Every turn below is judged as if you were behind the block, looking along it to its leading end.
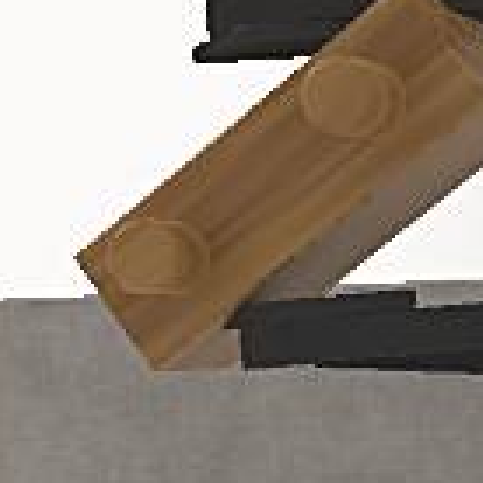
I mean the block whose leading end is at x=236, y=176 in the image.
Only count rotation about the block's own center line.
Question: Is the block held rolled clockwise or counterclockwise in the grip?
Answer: Clockwise
